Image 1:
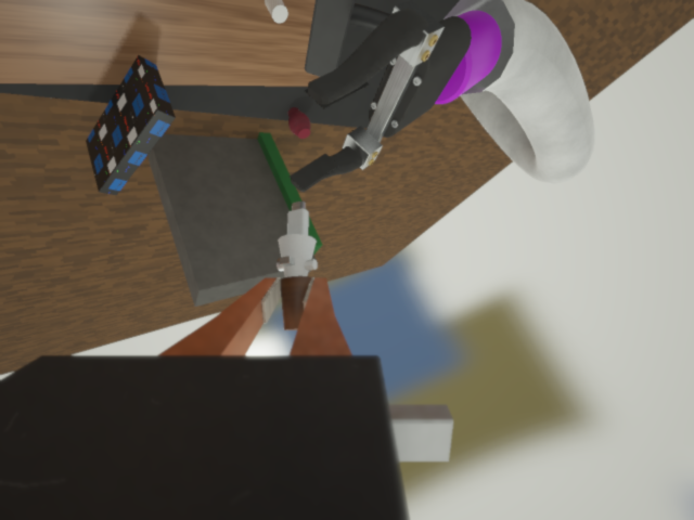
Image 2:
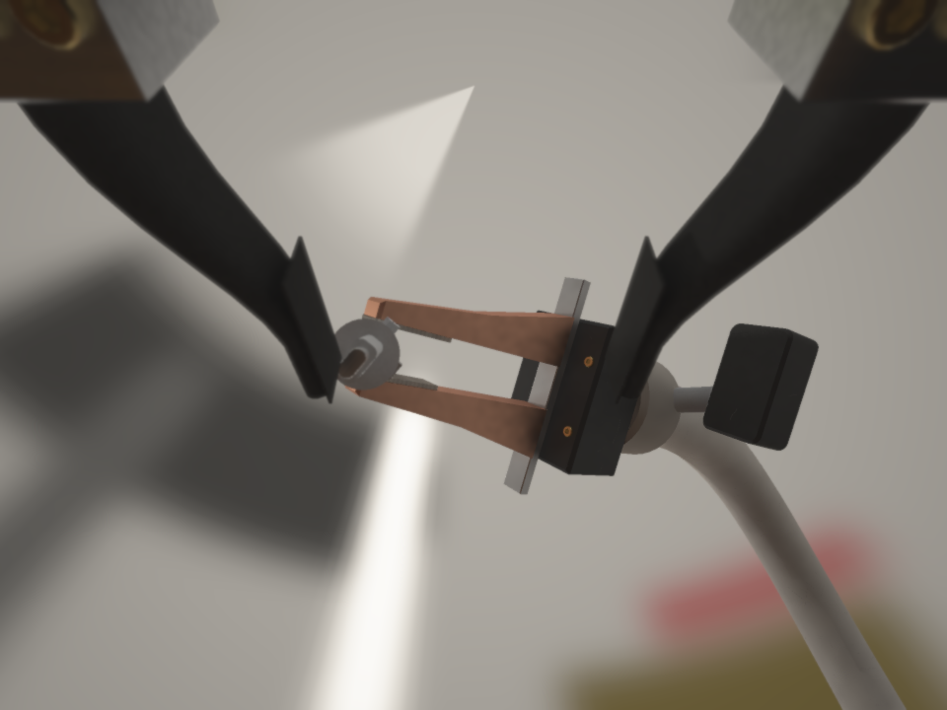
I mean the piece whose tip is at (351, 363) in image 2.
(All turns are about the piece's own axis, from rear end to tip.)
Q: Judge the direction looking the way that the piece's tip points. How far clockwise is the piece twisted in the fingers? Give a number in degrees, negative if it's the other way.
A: -24

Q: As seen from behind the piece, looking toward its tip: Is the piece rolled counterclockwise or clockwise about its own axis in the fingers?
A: counterclockwise

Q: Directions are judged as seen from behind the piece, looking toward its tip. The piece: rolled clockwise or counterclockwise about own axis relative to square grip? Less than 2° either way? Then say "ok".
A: counterclockwise
